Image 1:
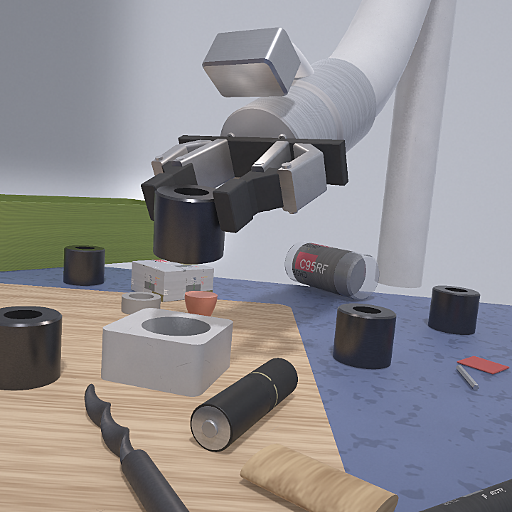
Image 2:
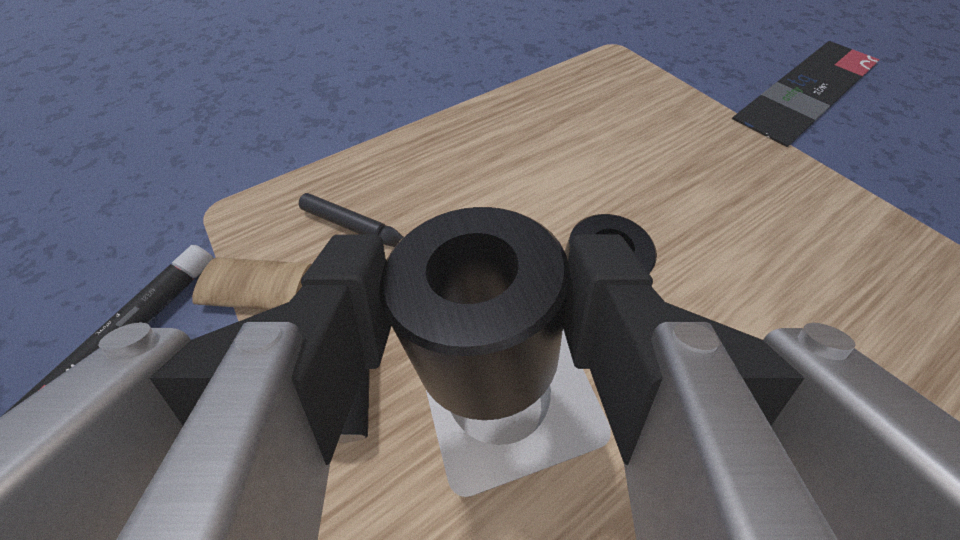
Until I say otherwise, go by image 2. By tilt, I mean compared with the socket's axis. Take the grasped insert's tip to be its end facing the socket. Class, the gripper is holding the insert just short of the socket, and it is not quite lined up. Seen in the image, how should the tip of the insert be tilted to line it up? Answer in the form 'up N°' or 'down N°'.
up 8°

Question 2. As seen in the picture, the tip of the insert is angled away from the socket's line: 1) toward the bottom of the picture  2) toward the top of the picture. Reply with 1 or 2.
1

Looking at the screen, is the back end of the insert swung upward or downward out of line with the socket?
upward

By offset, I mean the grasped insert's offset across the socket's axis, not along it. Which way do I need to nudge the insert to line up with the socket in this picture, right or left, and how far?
Right, 4.7 mm

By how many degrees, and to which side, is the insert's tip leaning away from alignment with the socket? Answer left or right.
6 degrees, right

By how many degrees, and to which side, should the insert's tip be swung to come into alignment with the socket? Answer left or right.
6 degrees, left
